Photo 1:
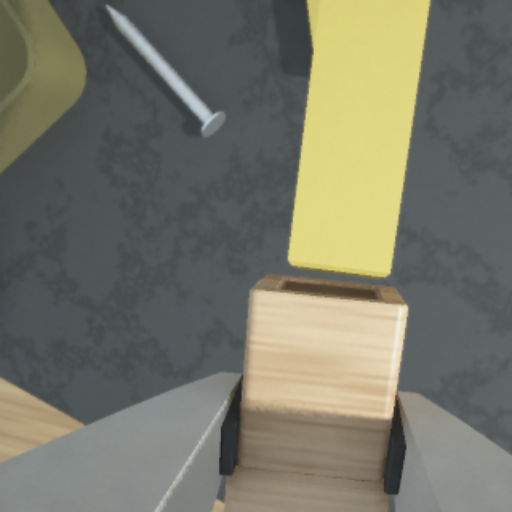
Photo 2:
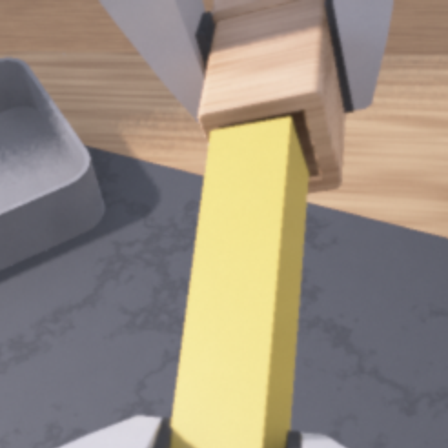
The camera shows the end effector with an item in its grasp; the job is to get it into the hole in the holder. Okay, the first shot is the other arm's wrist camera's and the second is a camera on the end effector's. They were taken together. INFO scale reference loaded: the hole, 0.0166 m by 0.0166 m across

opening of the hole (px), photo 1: (329, 288)
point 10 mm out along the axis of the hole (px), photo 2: (267, 187)
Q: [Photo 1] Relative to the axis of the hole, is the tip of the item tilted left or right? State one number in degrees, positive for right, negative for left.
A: -1
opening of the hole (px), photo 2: (272, 153)
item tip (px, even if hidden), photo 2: (261, 150)
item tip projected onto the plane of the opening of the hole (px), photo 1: (335, 291)
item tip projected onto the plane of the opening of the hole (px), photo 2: (262, 140)
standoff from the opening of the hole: 3.1 mm
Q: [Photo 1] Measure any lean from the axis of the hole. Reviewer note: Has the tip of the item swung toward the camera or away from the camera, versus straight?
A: The tip has swung 7° toward the camera.
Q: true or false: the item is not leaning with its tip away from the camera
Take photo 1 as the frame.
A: true
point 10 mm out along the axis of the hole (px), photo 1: (336, 229)
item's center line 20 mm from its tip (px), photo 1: (354, 149)
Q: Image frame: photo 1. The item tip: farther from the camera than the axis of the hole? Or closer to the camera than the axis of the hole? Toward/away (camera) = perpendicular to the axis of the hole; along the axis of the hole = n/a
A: closer
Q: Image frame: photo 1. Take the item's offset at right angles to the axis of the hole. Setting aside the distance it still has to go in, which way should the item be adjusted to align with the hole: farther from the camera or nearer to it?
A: Farther
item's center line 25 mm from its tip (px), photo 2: (250, 255)
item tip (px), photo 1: (337, 272)
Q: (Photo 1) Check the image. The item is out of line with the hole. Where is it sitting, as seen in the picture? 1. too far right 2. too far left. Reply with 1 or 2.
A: 1
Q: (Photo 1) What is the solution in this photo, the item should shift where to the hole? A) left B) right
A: A
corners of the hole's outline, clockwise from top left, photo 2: (221, 127), (302, 111), (319, 177), (244, 189)
